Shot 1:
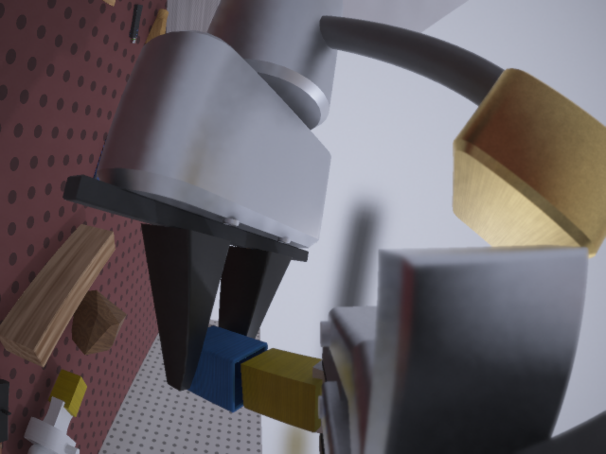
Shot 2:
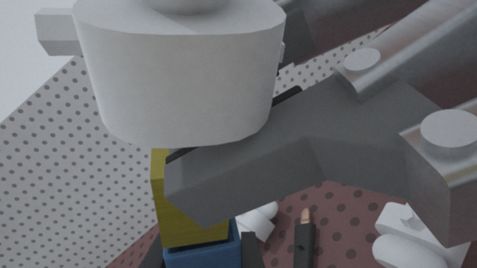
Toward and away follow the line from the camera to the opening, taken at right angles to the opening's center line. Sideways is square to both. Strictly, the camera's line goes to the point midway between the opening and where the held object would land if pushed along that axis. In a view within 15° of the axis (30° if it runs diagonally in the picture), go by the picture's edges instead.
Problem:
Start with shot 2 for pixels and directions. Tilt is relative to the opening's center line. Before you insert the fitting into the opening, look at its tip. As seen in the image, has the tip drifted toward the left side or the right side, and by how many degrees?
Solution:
The left side, 4 degrees

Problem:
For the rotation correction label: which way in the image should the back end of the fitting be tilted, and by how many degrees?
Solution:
Left, 4°

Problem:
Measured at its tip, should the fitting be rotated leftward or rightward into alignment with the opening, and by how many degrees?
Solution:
Rightward, 4°

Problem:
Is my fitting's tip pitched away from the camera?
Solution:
Yes.

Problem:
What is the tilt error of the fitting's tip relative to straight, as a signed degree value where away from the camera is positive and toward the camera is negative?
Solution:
+5°

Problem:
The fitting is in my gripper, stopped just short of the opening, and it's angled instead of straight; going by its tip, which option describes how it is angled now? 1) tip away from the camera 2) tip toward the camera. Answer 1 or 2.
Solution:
1

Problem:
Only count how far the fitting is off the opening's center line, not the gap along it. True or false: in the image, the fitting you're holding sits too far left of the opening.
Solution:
True
